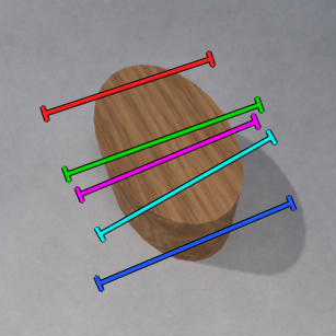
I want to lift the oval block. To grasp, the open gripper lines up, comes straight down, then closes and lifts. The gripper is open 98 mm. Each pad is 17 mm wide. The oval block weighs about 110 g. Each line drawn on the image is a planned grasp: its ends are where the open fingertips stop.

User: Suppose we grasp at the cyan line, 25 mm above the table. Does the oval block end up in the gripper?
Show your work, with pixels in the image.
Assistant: Open fingertips: (100, 234) and (271, 137)
Way in: clear.
The fingers overlap it by 17 mm from their tips.
Width at the pads: 57 mm
Once gripped, the pads press on it about 10° from head-on.
Weight: about 110 g
Center of mass: (167, 163), 18 mm horizontally from the middle of where it's gripped
The pads can hold that.
Answer: Yes.
